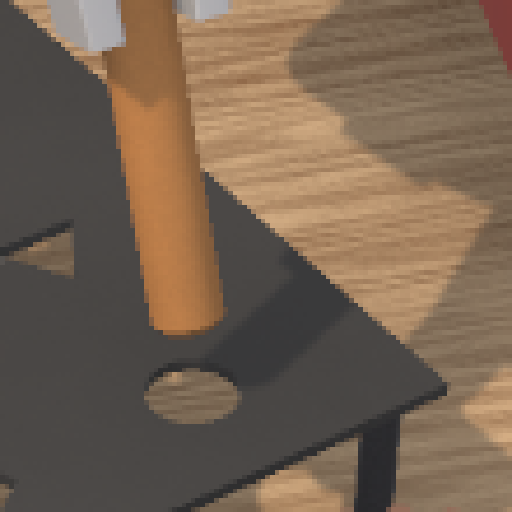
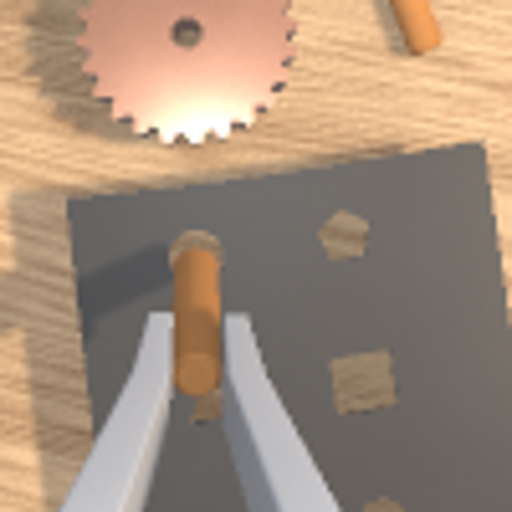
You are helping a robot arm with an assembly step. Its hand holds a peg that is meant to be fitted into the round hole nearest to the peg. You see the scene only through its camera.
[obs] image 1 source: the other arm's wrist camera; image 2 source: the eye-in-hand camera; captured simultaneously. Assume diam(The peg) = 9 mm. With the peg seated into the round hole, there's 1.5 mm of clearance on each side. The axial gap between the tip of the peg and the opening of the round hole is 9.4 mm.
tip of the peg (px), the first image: x=189, y=326
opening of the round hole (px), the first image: x=192, y=391
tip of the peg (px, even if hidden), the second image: x=195, y=265
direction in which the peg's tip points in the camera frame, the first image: [0.20, 0.87, 0.44]
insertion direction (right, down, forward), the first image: [0.04, 0.71, 0.71]
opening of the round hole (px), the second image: x=196, y=257
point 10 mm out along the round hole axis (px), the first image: x=193, y=328
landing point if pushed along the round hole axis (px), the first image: x=188, y=385
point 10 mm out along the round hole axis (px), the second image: x=195, y=260

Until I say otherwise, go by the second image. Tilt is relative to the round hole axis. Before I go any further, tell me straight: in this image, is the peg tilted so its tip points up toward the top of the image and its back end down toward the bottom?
Yes

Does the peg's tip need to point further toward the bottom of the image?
Yes
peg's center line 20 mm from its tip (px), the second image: x=196, y=306
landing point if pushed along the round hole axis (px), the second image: x=196, y=262

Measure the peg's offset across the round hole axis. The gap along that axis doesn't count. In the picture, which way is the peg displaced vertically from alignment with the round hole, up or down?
Down

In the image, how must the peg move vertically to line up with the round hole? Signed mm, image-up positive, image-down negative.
+1.2 mm
